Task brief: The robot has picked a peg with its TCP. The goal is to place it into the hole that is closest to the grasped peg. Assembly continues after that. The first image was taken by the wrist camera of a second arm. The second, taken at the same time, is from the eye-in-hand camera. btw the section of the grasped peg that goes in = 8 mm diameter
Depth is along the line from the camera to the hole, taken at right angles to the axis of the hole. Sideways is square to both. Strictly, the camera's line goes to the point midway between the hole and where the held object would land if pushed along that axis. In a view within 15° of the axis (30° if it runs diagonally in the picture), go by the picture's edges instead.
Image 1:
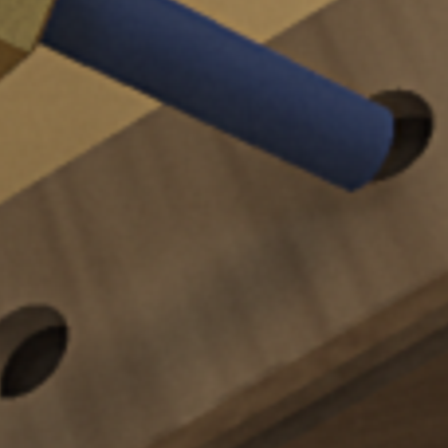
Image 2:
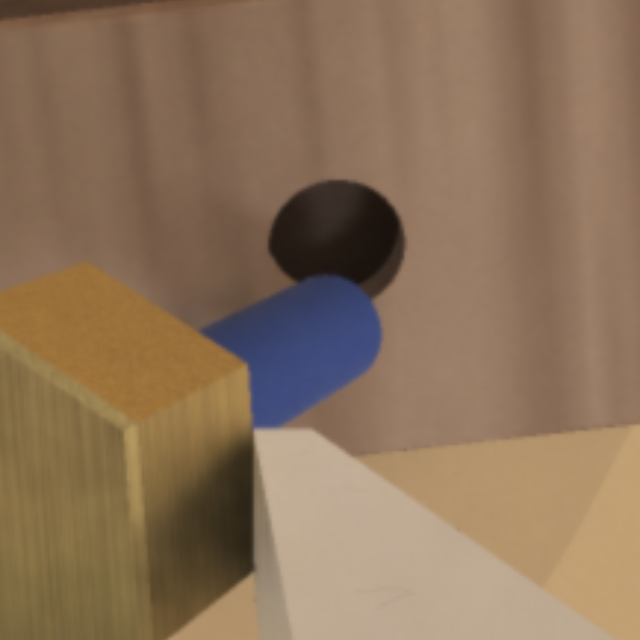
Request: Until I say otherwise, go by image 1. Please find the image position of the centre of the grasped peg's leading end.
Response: [365, 149]
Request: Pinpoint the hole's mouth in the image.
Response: [382, 135]
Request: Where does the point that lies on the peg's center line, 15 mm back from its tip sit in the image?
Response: [220, 78]
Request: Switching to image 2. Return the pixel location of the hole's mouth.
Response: [336, 245]
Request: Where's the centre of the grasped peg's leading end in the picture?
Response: [329, 329]
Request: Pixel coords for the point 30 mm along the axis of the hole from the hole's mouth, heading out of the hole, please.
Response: [387, 416]
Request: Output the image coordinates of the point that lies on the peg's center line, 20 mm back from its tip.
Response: [208, 395]
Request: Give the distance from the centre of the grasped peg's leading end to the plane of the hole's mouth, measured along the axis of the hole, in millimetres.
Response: 4.5
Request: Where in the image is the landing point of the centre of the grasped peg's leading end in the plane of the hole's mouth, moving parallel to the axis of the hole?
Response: [324, 306]
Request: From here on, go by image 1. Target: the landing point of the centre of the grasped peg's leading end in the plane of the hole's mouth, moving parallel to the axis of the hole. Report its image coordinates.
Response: [385, 178]
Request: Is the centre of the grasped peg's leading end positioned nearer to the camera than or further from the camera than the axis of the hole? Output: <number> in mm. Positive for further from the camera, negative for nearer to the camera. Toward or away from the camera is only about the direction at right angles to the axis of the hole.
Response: -4.5
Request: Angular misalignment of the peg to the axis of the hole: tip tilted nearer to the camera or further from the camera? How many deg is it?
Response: 15 deg nearer
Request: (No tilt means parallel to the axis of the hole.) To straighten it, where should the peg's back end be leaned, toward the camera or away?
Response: It should be leaned toward the camera.
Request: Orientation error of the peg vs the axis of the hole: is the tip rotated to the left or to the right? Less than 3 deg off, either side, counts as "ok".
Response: Right
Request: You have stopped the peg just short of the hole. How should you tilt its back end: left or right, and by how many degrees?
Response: Right, 25°
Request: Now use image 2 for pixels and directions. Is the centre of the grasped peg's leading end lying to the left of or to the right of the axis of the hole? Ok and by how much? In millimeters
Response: 2.1 mm left
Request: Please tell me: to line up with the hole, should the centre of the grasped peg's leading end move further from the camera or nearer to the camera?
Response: Nearer
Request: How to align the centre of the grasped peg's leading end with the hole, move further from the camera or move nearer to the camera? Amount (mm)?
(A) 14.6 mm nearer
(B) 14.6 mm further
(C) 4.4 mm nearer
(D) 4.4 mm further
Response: C
